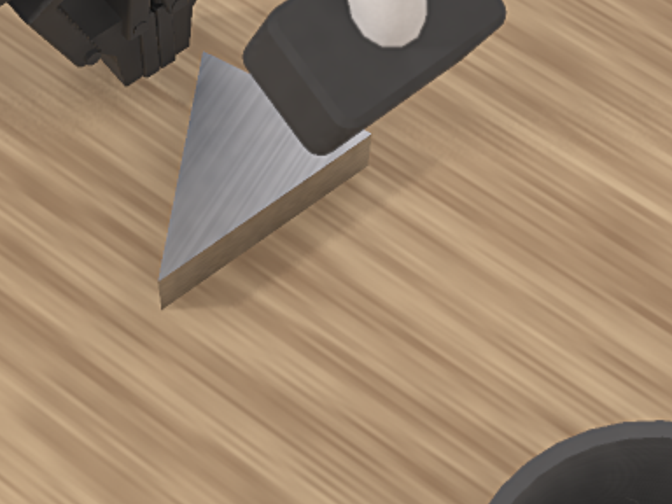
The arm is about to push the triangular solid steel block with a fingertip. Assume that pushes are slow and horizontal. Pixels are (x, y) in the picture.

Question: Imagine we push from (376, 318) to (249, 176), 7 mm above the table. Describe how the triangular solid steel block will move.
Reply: It slides along with almost no turn.
